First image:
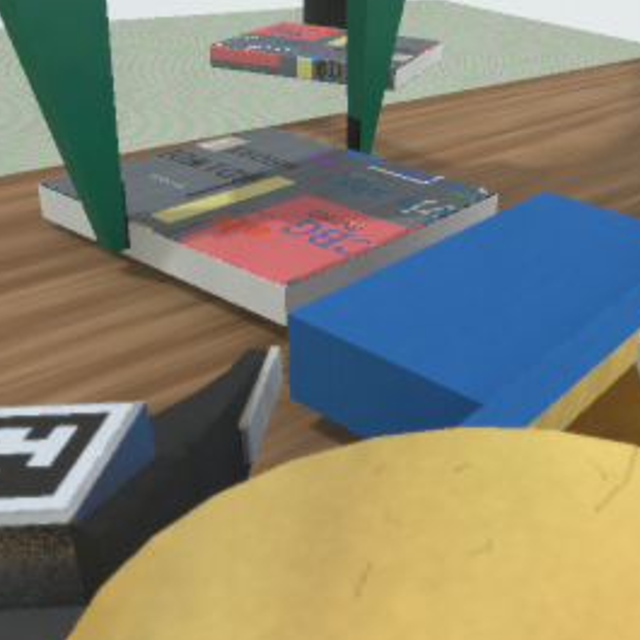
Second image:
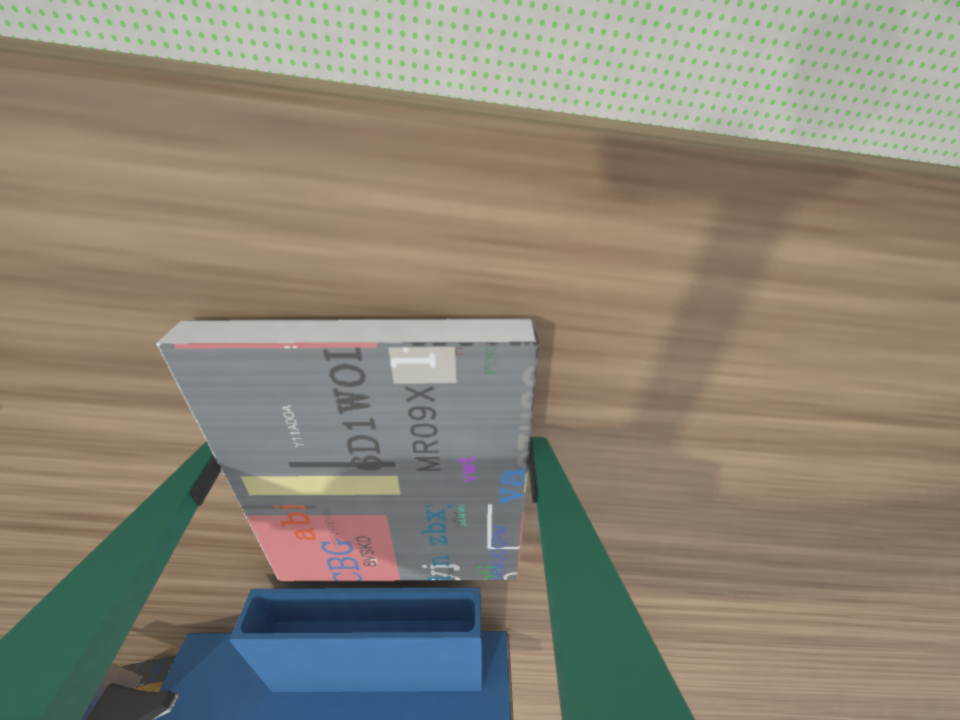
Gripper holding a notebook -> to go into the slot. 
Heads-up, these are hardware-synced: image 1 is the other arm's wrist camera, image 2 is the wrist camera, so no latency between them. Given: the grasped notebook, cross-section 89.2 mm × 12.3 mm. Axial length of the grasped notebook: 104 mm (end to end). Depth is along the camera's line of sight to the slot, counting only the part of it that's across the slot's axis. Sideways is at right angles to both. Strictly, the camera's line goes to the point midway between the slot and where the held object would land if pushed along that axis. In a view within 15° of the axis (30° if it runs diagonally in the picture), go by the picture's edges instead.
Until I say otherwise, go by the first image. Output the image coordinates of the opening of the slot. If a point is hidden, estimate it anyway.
(436, 276)
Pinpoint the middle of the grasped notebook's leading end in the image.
(407, 250)
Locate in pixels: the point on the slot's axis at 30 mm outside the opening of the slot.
(346, 241)
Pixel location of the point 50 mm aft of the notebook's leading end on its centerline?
(282, 206)
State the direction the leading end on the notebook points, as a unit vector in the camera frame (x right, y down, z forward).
[0.83, 0.27, -0.49]
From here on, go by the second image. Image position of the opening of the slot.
(360, 612)
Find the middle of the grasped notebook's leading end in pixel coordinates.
(400, 565)
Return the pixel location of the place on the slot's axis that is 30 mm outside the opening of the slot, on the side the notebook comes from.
(346, 574)
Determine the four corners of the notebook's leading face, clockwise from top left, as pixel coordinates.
(288, 552), (515, 551), (517, 578), (278, 579)
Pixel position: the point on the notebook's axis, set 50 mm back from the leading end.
(382, 478)
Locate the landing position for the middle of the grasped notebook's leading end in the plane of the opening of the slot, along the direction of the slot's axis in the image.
(406, 595)
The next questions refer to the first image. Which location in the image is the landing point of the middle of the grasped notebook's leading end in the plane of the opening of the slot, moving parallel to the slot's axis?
(477, 276)
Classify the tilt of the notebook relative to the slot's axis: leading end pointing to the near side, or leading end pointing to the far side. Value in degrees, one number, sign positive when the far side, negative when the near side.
-1
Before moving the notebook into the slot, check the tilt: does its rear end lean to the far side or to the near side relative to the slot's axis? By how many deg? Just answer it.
far side, 1°
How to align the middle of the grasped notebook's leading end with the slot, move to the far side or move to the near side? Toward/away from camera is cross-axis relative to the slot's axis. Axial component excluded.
near side
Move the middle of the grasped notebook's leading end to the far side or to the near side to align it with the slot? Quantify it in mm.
near side, 18.6 mm
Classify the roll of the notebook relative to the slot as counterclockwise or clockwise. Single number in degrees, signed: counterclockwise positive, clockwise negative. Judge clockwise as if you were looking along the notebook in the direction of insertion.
0
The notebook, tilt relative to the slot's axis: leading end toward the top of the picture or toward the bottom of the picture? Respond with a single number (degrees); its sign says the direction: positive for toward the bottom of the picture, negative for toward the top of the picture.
-1
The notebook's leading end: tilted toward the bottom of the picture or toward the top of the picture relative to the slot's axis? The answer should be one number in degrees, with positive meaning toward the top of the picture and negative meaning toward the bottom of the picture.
1
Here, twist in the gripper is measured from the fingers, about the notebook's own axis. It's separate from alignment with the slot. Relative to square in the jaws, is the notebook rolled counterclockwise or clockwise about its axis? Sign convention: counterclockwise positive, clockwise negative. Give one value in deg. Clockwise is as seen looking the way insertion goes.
0
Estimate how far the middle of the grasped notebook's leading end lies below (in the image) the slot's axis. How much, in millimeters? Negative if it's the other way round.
-3.7
